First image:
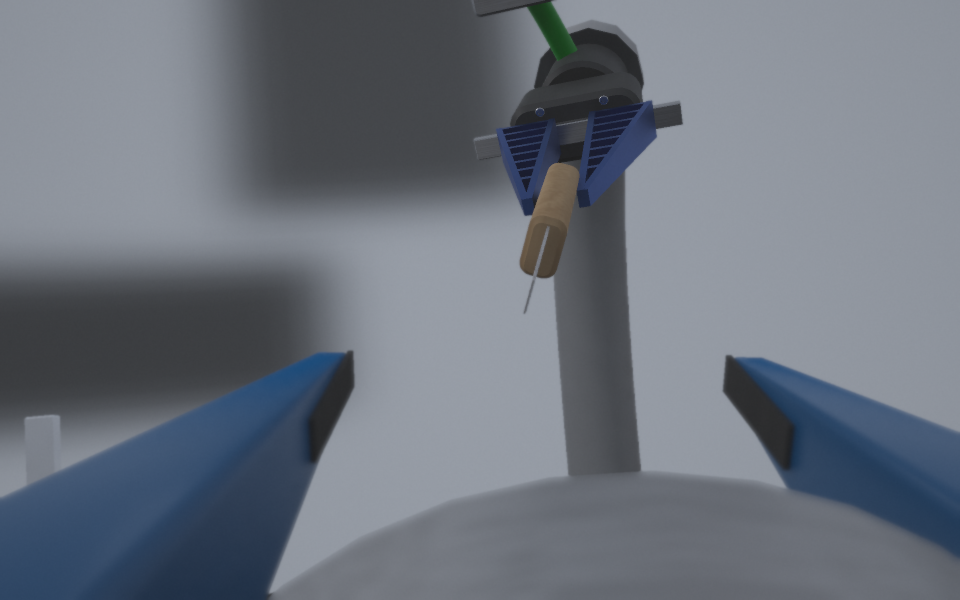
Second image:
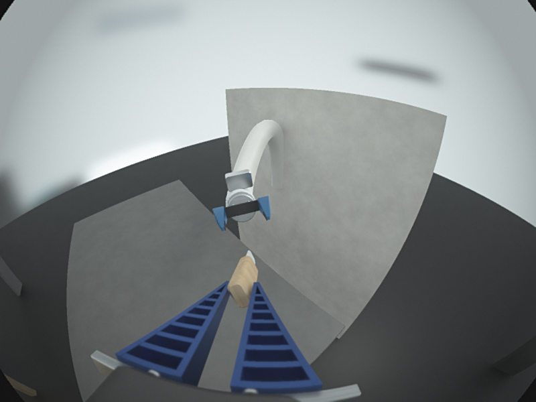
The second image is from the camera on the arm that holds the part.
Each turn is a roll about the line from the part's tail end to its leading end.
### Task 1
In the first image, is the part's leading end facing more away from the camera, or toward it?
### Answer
Toward

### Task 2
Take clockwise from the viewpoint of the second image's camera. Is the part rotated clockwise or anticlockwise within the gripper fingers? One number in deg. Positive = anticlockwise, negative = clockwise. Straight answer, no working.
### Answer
25
